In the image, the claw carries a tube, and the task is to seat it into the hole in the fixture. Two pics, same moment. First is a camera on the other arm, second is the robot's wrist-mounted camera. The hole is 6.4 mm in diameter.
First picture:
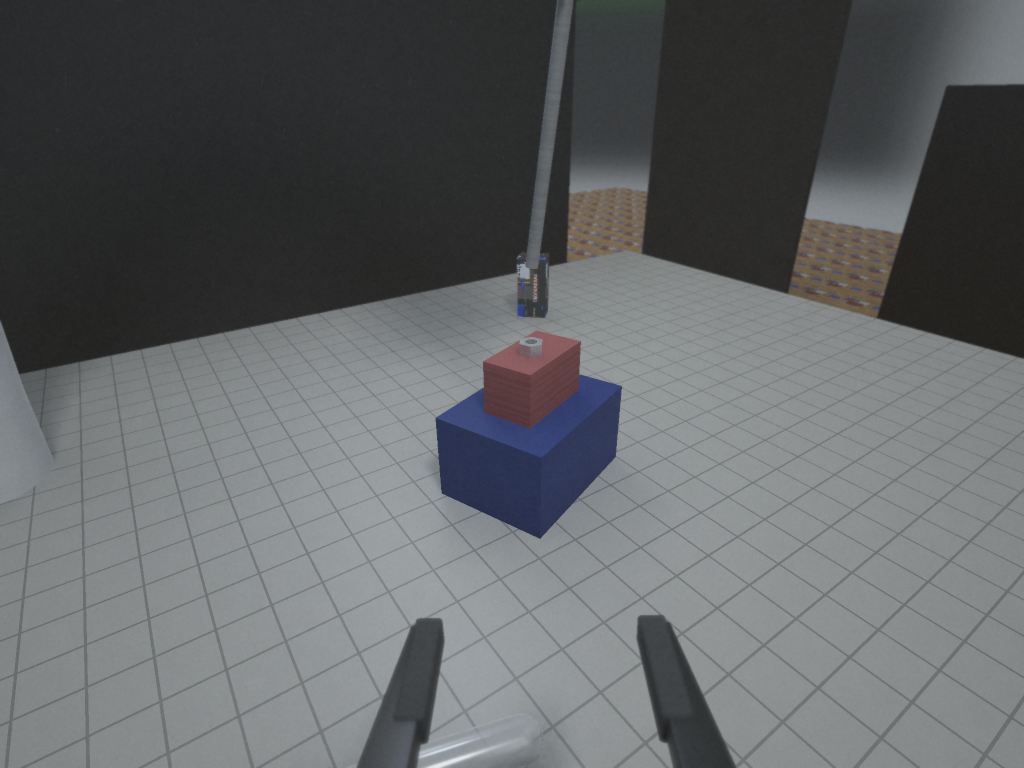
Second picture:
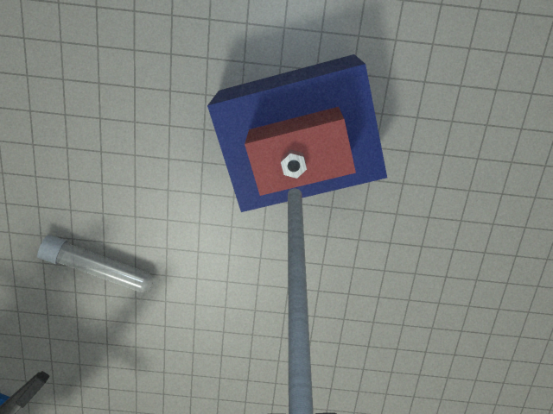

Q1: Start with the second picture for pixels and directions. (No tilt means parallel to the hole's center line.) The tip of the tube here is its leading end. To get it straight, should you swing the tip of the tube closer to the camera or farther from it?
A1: farther

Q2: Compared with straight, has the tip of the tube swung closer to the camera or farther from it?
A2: closer
